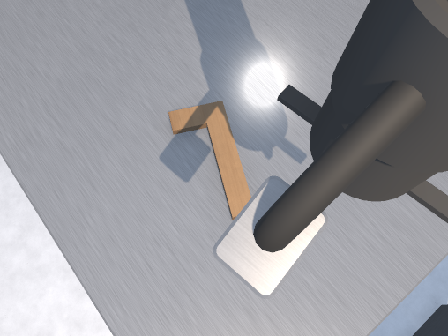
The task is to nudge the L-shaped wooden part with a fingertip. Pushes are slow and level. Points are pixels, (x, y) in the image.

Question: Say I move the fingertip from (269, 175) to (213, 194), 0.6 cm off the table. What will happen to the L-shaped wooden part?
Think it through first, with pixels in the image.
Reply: In the image, it goes mostly left.
The center of mass is at (217, 148).
The push's line passes below the center of mass.
Pushing left, below the center of mass, turns it clockwise.
Answer: It slides, and turns clockwise by about 25° (seen from above).
